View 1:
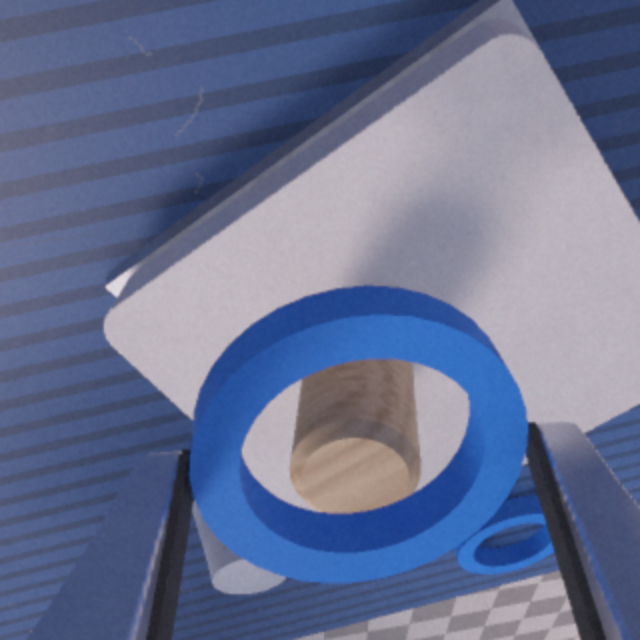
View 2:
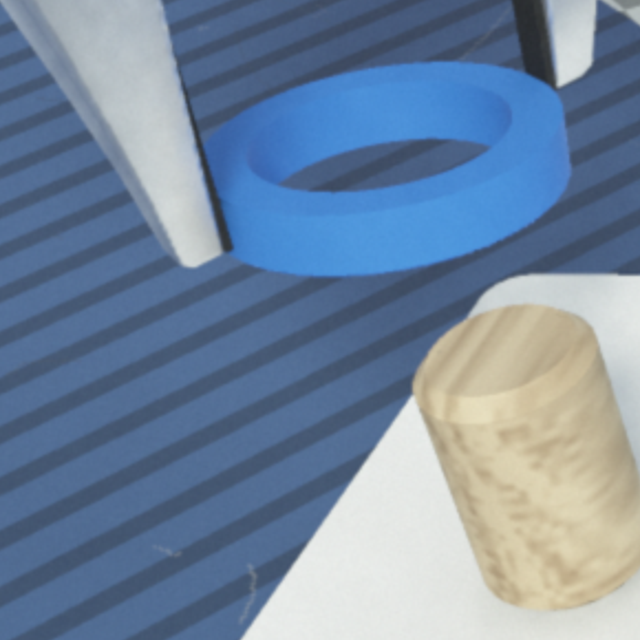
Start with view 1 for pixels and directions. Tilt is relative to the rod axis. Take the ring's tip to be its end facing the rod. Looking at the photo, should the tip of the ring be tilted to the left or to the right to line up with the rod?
To the right.

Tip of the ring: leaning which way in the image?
Left

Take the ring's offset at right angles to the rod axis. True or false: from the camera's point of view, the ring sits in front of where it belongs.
True

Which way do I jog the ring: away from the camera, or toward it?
away

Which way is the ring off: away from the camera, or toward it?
toward
